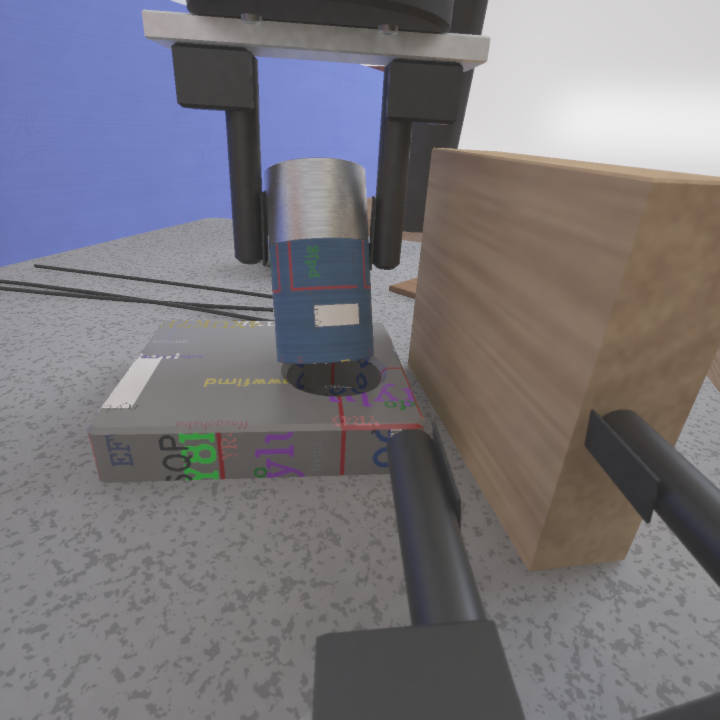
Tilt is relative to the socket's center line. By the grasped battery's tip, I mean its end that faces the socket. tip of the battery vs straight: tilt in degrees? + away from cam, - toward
-20°

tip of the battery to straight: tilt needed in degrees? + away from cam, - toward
+20°

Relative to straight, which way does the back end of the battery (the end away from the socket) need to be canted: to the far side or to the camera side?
Camera side

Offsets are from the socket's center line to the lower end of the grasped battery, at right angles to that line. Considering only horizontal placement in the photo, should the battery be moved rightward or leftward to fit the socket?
It should be moved rightward.

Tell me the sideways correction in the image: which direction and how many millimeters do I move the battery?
Right, 3.1 mm

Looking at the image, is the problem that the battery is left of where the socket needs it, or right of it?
It's left of it.

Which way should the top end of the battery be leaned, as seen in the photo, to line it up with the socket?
Right

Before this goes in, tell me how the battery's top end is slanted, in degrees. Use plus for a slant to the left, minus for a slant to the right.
+5°

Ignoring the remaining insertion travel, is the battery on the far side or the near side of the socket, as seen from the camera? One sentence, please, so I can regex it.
It is on the near side.

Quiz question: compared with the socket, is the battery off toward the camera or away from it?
Toward it

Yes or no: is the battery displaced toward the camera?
Yes
